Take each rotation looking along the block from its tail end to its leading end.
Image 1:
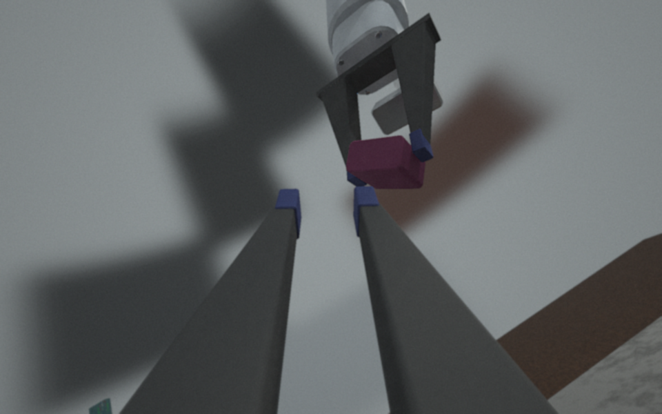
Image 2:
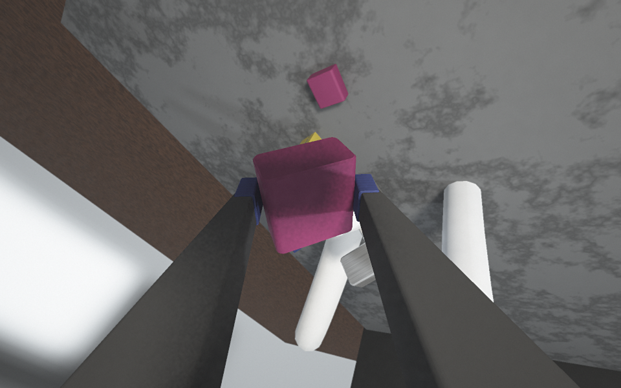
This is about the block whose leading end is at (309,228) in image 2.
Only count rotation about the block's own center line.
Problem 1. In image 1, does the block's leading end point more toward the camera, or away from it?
Toward
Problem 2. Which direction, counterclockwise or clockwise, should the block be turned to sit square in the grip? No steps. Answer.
Clockwise
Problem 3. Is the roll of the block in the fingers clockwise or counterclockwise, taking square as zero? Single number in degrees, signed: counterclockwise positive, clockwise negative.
19
